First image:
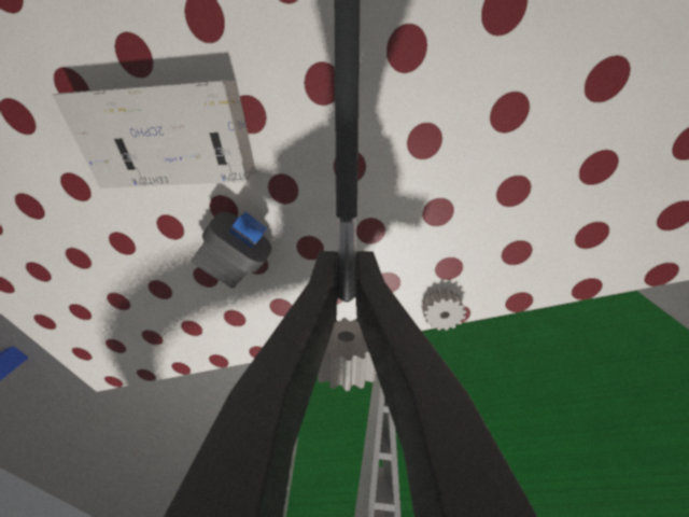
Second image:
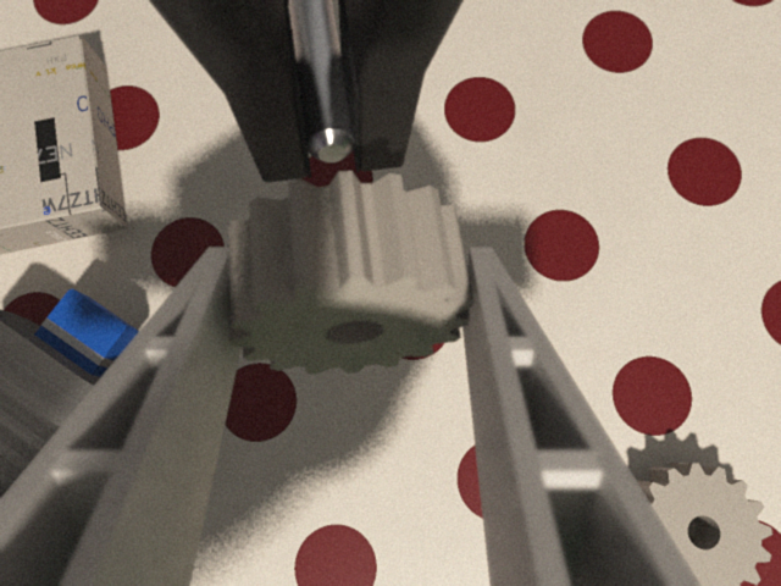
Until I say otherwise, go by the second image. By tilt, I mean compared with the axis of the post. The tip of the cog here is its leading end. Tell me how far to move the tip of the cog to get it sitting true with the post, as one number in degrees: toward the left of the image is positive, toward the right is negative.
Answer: 2°
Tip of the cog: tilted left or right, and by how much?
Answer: Right by 2°
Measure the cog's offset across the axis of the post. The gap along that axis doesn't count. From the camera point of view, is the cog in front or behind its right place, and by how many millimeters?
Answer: In front, 1.9 mm
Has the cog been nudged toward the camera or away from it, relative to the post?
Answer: Toward it
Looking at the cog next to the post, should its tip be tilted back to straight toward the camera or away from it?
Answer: Its tip should be tilted back away from the camera.
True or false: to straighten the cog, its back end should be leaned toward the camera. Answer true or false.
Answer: true
